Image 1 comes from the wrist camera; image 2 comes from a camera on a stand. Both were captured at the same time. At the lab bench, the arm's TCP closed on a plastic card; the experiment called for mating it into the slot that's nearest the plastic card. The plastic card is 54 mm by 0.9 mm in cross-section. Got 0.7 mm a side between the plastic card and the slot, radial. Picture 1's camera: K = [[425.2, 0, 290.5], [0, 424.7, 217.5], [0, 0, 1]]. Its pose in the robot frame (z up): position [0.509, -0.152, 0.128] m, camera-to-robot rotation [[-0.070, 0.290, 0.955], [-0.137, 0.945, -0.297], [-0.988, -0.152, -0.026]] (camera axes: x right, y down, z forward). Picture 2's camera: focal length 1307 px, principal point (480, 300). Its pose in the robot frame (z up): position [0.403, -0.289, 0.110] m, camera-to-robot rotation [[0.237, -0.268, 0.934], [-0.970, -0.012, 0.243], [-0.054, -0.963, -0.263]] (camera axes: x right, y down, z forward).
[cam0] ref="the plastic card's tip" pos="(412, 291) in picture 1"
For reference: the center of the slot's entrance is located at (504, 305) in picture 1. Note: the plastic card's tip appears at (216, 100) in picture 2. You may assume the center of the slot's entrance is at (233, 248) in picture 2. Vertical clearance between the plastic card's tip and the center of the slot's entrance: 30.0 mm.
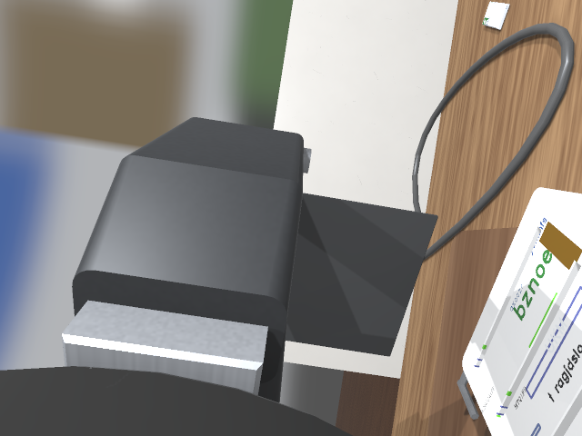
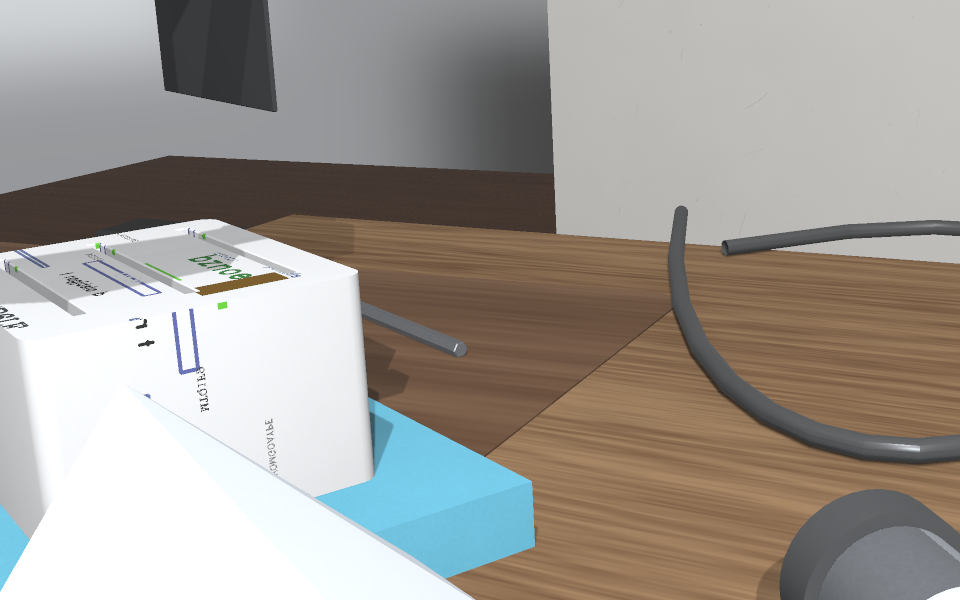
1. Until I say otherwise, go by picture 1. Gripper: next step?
It's lined up and straight, so push it straight in.
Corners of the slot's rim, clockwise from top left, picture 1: (536, 226), (540, 230), (476, 371), (474, 366)
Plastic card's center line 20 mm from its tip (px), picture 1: (350, 281)
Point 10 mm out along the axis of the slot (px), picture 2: (227, 200)
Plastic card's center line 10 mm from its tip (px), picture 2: (211, 48)
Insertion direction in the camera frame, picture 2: [0.05, 0.96, 0.26]
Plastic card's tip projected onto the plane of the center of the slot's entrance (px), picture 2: (232, 248)
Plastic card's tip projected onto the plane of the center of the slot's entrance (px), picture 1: (504, 305)

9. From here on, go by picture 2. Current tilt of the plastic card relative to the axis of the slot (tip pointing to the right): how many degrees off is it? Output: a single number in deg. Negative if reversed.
0

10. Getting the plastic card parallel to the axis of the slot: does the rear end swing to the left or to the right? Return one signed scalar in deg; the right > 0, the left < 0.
0
